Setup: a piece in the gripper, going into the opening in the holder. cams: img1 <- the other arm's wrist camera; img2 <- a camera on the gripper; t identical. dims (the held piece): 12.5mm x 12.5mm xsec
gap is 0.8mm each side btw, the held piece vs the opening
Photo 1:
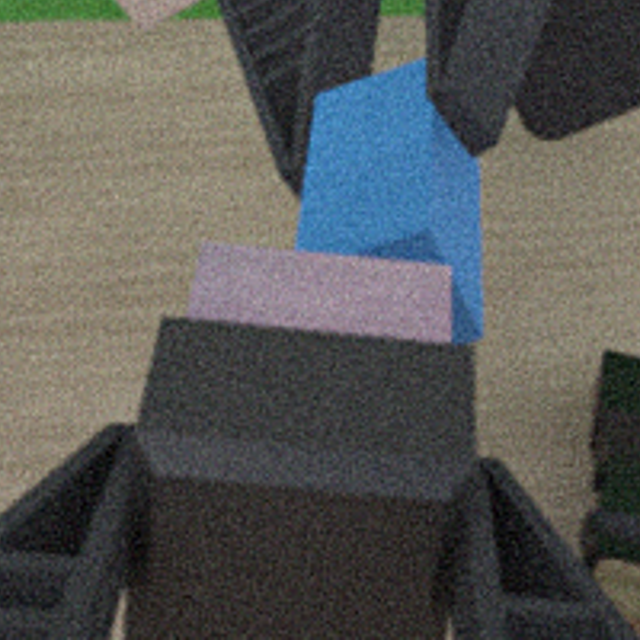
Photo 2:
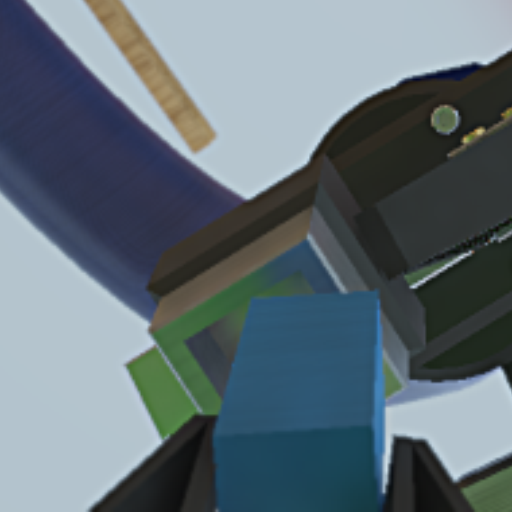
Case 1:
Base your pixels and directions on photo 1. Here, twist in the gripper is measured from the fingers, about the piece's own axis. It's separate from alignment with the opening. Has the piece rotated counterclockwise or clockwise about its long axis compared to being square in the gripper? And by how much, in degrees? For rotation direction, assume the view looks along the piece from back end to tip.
counterclockwise, 11°
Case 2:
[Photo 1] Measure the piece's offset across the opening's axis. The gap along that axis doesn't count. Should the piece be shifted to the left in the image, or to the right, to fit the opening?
It should be shifted to the left.
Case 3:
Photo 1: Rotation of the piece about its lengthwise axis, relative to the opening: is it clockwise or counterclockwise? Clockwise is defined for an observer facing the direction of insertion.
clockwise
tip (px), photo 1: (388, 306)
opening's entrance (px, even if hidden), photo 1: (317, 347)
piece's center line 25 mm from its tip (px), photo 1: (397, 138)
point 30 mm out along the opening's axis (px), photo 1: (340, 137)
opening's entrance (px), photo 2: (277, 361)
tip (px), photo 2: (318, 355)
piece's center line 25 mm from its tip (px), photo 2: (300, 490)
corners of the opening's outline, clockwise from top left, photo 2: (183, 341), (299, 269), (371, 381), (256, 452)
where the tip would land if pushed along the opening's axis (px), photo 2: (322, 329)
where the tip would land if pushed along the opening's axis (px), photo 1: (385, 358)
